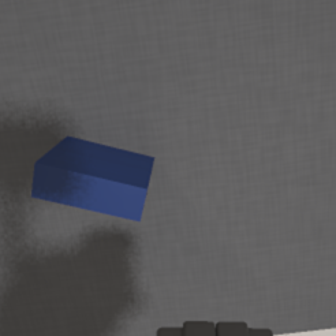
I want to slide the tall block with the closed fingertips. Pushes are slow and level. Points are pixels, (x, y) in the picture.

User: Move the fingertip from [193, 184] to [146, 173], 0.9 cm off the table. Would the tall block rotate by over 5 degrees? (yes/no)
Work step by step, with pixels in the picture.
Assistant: In the picture, it goes mostly left.
The center of mass is at [100, 174]. Projected to the push's height, it's at [107, 163].
The push's line passes through the center of mass.
Pushing left, through the center of mass, slides it with almost no turn.
Answer: no
